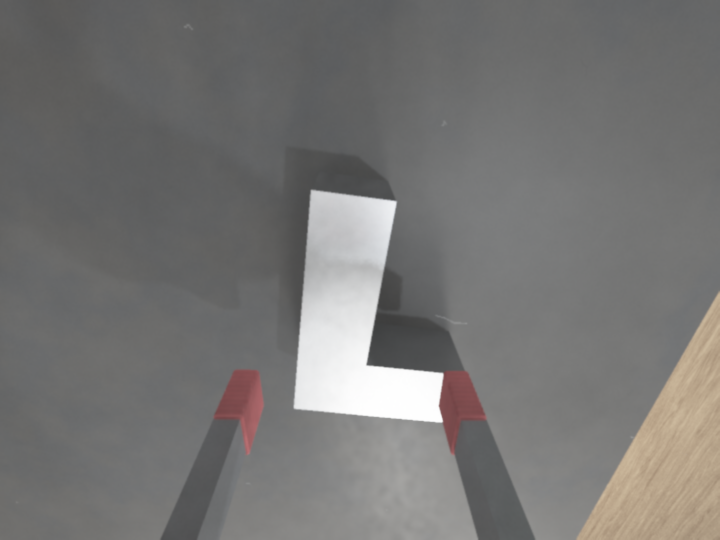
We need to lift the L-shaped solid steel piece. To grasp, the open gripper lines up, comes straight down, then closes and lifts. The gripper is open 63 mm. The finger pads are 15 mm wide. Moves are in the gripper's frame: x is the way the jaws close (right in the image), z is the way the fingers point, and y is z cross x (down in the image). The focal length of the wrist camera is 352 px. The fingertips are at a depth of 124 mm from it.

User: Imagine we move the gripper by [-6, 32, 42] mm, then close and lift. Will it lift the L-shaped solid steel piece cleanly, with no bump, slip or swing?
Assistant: No.
